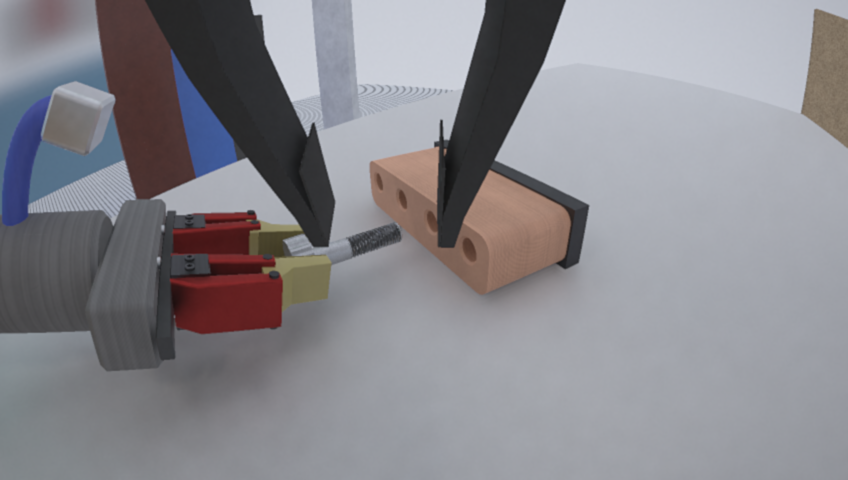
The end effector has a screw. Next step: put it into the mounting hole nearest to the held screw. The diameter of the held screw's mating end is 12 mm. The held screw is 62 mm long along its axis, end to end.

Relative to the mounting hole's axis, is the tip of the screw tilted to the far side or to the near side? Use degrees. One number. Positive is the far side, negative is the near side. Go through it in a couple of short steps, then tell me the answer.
If it were straight, the screw would be seen about 69° from end-on
It's seen about 66° from end-on
Its rear end leans 69 - 66 = 3° to the near side, so its tip points to the far side
=> 3
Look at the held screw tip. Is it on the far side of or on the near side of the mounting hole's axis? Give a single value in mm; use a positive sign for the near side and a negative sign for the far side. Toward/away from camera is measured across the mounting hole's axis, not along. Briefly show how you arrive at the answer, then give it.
Tip at [397, 231], mounting hole at [430, 222]
Gap along the axis ≈ 21.5 mm
Pushed straight in, it lands at [430, 221]
Its miss has a component of 0.1 px to the near side
Scale that way ≈ 0.76 px/mm
Offset = 0.1 / 0.76 = 0.1 mm
=> 0.1
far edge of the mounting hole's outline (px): [425, 223]
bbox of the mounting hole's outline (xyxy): [424, 211, 436, 233]
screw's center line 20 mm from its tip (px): [365, 242]
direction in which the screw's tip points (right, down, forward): [0.84, -0.29, 0.45]
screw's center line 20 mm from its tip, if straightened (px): [364, 241]
